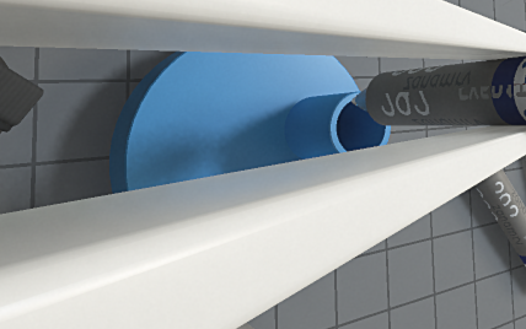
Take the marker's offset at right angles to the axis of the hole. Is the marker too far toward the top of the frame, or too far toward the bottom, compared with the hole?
Too far toward the top
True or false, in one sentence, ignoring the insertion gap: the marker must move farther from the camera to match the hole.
True, it must move farther from the camera.
